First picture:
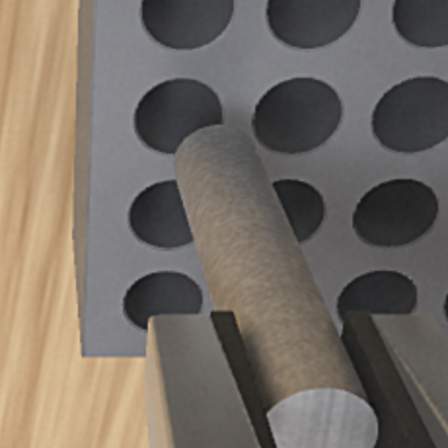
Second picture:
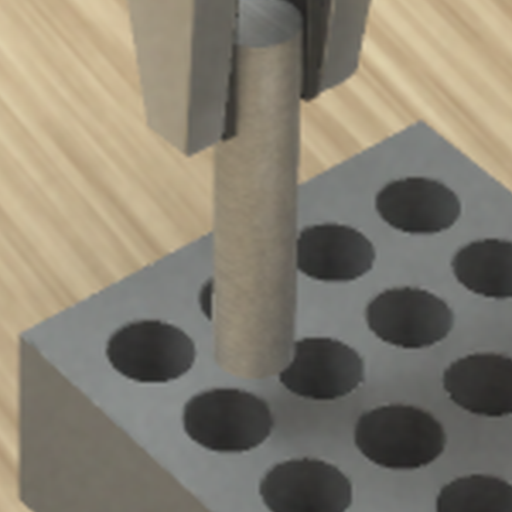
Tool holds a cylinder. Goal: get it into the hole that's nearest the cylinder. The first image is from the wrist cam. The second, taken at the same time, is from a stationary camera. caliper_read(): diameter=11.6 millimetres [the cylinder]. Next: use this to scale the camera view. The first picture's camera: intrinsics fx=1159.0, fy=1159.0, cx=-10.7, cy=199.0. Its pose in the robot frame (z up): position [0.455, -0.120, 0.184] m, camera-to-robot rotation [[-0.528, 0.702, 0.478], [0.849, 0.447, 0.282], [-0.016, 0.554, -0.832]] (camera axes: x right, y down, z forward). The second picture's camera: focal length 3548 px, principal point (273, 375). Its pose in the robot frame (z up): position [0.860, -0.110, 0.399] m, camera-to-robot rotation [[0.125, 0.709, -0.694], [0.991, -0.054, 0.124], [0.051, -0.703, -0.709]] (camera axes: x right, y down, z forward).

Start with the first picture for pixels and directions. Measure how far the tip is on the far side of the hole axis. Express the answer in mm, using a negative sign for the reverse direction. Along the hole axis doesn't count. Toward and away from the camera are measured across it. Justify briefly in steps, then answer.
The first picture: tip at (215, 162), hole at (179, 118)
The second picture: tip at (253, 351), hole at (228, 418)
Let g be the gap along the axis, d the offset away from the first picture's camera, and s the offset to the right in the first picture
s ≈ 3.4 mm
In the first picture it looks 7.1 mm out along the axis: 0.51 g + 0.86 d - 0.02 s = 7.1
In the second picture it looks 9.6 mm out along the axis: 0.7 g - 0.37 d + 0.62 s = 9.6
Solving: g = 11.5 mm, d = 1.5 mm
Answer: 1.5
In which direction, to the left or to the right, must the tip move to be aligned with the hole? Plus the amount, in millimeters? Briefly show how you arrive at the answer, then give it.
Tip at (215, 162), hole at (179, 118)
Gap along the axis ≈ 11.6 mm
Pushed straight in, it lands at (203, 121)
Its miss has a component of 23.4 px to the right
Scale that way ≈ 6.95 px/mm
Offset = 23.4 / 6.95 = 3.4 mm
Answer: Left, 3.4 mm
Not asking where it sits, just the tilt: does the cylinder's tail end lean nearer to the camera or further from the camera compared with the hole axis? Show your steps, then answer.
If it were straight, the cylinder would be seen about 33° from end-on
It's seen about 29° from end-on
Its tail end leans 33 - 29 = 4° nearer to the camera, so its tip points further from the camera
Answer: Nearer
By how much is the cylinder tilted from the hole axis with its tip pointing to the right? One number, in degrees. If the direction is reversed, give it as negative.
-2
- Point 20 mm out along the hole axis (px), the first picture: (197, 193)
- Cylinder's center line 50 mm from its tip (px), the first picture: (299, 391)
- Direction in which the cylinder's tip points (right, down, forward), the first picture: [0.00, -0.49, 0.87]
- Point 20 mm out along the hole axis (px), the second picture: (234, 318)
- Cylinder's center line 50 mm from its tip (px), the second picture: (257, 63)
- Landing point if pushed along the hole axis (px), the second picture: (249, 409)
